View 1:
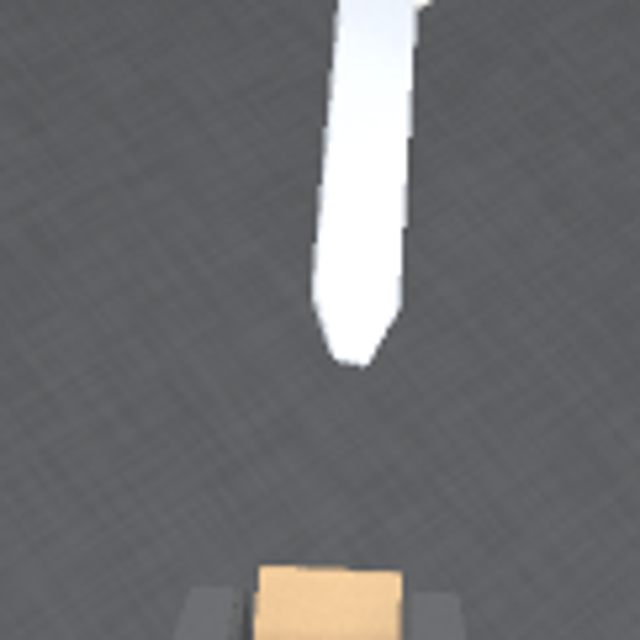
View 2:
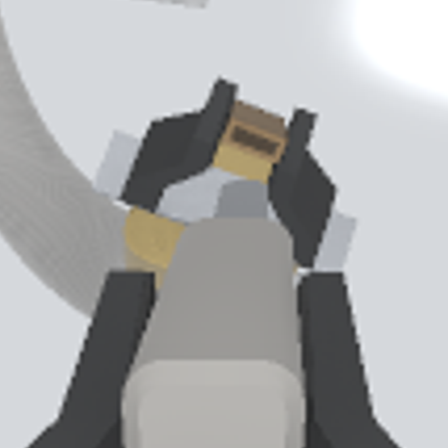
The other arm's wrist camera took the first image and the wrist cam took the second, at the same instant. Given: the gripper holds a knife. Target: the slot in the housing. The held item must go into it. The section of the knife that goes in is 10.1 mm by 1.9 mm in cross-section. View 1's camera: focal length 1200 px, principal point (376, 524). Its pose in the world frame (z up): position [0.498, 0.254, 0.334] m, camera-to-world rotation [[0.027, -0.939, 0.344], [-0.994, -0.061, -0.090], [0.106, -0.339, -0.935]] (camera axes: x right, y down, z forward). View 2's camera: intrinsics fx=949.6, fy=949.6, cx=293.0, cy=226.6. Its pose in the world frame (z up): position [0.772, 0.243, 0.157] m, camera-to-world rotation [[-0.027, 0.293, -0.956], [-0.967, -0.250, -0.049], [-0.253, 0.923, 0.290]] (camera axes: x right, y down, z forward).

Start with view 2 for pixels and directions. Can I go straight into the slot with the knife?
No. Twist the knife 21° clockwise, as seen from its back end. Shift the knife 2 mm right and 5 mm up in the image. Then guide it straight in.
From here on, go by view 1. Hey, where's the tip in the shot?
(350, 361)
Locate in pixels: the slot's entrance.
(333, 579)
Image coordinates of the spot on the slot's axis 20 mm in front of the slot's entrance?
(347, 418)
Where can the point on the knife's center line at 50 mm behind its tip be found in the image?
(375, 29)
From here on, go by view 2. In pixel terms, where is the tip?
(246, 181)
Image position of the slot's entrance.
(254, 141)
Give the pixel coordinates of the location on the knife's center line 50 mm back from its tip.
(238, 238)
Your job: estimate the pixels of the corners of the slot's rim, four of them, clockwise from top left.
(235, 126), (278, 143), (273, 156), (229, 139)
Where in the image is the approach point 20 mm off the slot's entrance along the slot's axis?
(253, 156)
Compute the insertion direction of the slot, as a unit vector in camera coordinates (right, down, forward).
[-0.03, -0.25, 0.97]
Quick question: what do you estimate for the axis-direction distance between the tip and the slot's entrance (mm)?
24 mm
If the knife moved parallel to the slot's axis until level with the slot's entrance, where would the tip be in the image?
(247, 161)
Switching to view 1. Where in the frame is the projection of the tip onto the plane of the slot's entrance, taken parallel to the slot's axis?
(333, 561)
